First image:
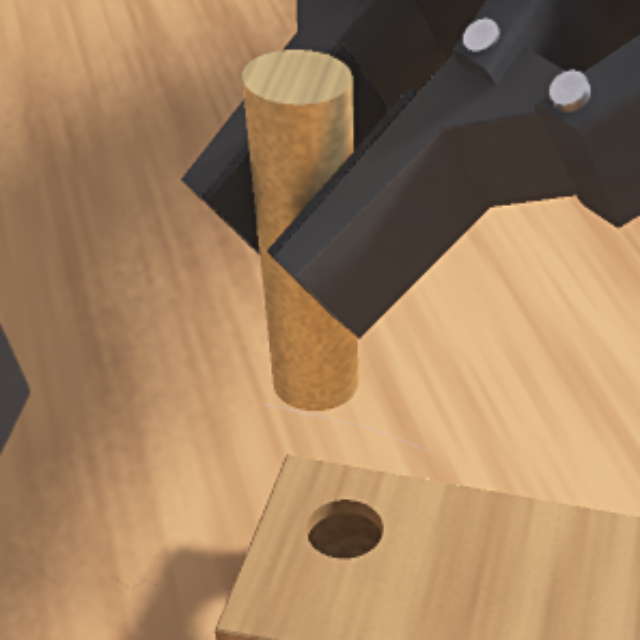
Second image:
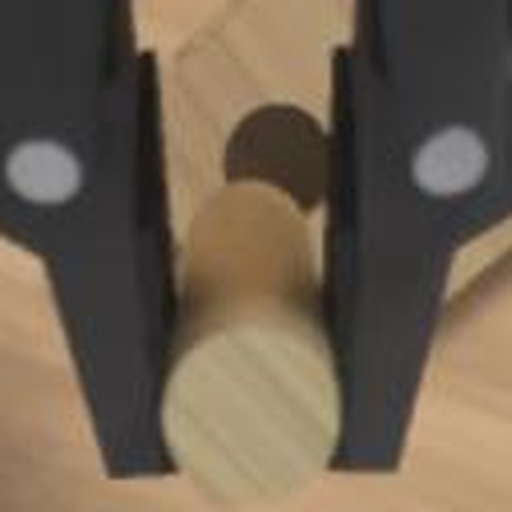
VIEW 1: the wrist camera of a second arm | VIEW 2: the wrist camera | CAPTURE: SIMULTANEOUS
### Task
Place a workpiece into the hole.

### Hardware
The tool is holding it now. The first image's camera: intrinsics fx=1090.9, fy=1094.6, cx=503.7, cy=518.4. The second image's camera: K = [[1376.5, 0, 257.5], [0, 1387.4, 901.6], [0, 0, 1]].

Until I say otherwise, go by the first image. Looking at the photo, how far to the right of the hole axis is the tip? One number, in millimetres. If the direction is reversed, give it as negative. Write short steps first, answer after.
Tip at [316, 381], hole at [344, 528]
Gap along the axis ≈ 33.2 mm
Pushed straight in, it lands at [324, 520]
Its miss has a component of 19.9 px to the left
Scale that way ≈ 5.66 px/mm
Offset = 19.9 / 5.66 = 3.5 mm
Answer: -3.5
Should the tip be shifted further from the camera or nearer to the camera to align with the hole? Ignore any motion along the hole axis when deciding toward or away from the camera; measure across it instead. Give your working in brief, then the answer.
Tip at [316, 381], hole at [344, 528]
Gap along the axis ≈ 33.2 mm
Pushed straight in, it lands at [324, 520]
Its miss has a component of 9.7 px further from the camera
Scale that way ≈ 4.29 px/mm
Offset = 9.7 / 4.29 = 2.3 mm
Answer: Nearer
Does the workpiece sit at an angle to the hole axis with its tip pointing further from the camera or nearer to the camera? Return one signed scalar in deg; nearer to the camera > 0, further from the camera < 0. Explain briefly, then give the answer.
Tip at [316, 381]
30 mm back along its center line: [306, 216]
If it were straight, that would be at [306, 216]
The difference has a component of 0.0 px nearer to the camera
At about 4.34 px/mm, that's 0.0 / 4.34 = 0.0 mm
Its back end leans asin(0.0 / 30) = 0° that way
Answer: 0
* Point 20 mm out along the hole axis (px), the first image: [341, 450]
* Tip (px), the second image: [248, 251]
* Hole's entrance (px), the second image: [278, 167]
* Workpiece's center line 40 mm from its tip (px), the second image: [250, 377]
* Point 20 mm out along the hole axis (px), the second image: [282, 205]
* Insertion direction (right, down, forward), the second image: [-0.01, -0.62, 0.79]
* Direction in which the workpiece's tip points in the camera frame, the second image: [-0.01, -0.62, 0.79]
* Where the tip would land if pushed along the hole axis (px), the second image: [247, 182]
